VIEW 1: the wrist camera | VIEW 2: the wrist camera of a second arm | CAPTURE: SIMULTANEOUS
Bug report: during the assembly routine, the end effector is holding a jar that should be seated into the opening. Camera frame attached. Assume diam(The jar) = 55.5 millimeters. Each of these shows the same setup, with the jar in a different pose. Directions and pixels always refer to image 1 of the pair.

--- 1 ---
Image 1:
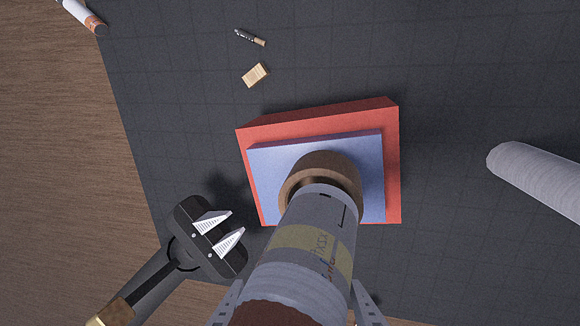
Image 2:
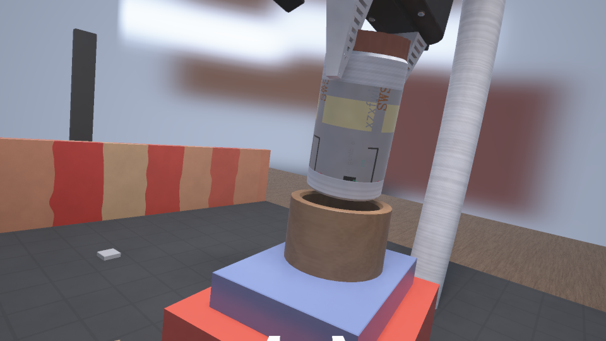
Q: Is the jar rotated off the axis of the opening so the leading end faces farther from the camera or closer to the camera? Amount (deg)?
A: 7 degrees closer
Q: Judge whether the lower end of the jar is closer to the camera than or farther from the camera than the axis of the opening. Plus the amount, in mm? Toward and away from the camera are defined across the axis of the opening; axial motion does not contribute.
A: 3.1 mm closer
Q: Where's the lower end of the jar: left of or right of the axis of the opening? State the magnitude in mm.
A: 4.2 mm right
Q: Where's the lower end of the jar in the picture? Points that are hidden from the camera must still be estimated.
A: [323, 210]
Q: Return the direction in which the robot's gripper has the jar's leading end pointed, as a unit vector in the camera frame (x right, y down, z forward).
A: [0.30, -0.47, 0.83]
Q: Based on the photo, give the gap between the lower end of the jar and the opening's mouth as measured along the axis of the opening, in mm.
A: 7.9

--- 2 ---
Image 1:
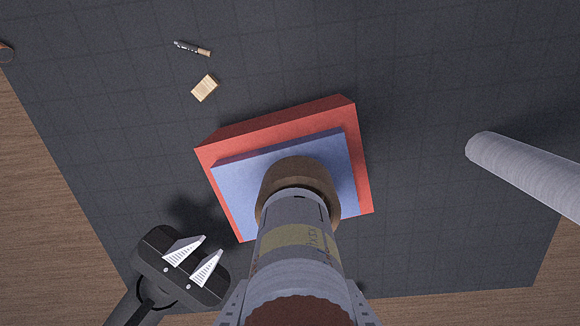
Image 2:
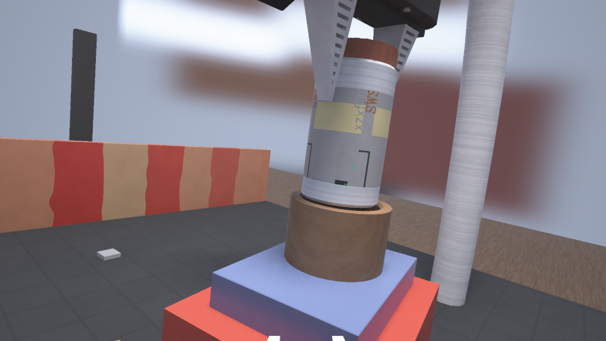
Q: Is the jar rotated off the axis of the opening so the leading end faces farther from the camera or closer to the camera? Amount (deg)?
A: 1 degree farther
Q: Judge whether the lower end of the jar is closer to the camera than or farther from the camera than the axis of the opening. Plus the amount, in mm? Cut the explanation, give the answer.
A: 0.1 mm closer
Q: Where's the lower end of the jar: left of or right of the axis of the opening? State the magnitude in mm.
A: 2.7 mm left
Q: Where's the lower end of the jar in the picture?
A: [294, 215]
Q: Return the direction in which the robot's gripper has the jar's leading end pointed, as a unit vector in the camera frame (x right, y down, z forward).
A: [-0.02, -0.39, 0.92]
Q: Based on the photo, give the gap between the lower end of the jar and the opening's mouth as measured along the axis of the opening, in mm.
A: 0.7

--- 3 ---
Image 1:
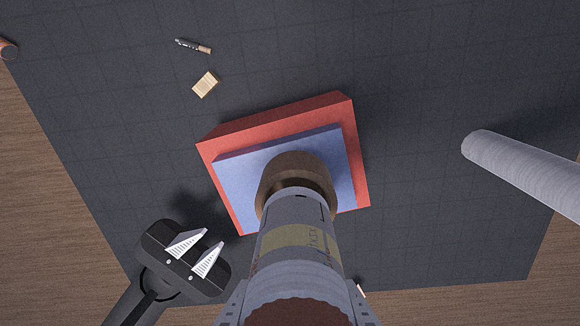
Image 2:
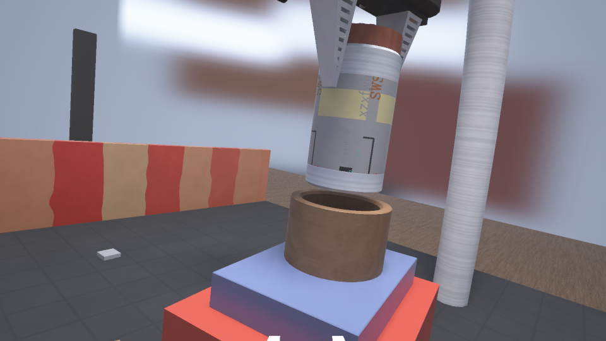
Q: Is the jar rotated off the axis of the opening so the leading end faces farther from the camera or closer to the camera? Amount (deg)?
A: 0 degrees
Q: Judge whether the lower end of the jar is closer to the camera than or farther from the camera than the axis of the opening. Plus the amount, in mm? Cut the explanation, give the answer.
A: 0.0 mm
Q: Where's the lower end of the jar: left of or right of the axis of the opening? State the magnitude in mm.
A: 0.0 mm
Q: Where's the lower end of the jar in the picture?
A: [296, 214]
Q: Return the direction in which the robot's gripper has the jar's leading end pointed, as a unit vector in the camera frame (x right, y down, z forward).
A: [0.00, -0.41, 0.91]
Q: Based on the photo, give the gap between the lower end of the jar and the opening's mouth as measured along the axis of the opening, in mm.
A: 10.0

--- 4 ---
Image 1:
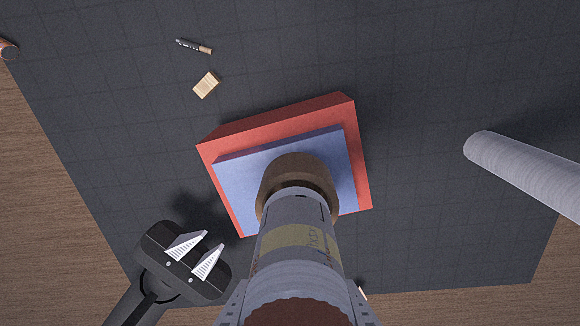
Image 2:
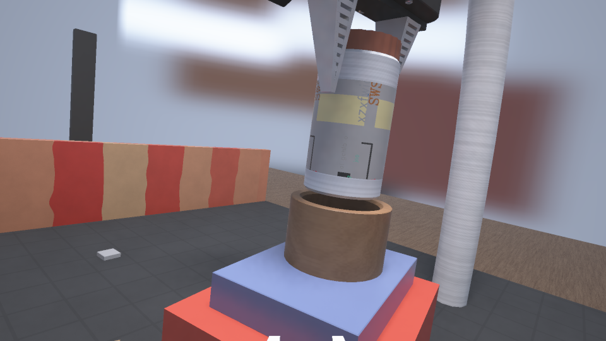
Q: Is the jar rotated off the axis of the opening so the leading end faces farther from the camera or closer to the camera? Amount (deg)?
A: 0 degrees
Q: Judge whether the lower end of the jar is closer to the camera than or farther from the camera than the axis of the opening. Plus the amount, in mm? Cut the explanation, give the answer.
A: 0.3 mm closer
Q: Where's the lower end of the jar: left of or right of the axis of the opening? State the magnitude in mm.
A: 0.8 mm left
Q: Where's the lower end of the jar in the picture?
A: [296, 214]
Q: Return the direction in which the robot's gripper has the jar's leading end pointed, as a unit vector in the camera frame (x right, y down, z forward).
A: [0.00, -0.41, 0.91]
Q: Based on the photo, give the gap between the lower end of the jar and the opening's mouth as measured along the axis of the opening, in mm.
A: 6.3

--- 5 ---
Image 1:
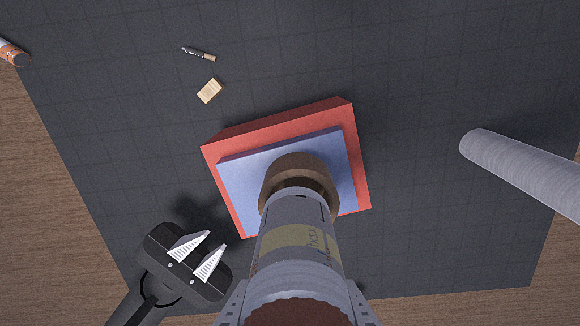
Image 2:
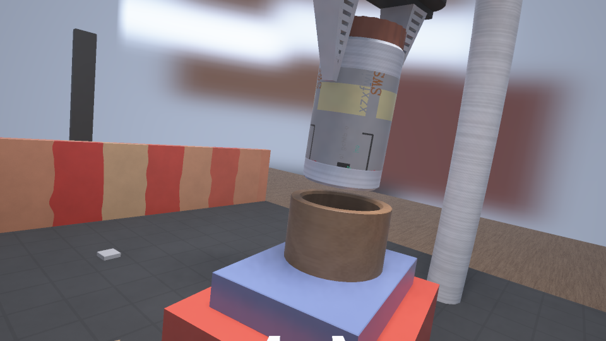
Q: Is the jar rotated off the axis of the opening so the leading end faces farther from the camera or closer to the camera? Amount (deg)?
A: 3 degrees closer
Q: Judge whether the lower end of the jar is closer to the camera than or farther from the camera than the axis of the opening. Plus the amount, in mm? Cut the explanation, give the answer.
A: 1.0 mm closer
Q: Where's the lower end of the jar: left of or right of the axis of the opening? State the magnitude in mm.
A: 2.5 mm left
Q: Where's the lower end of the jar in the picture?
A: [296, 214]
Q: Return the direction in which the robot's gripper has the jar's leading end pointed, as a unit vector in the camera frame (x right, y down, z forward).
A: [0.00, -0.41, 0.91]
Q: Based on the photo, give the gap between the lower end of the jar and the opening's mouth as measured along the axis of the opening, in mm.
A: 13.5
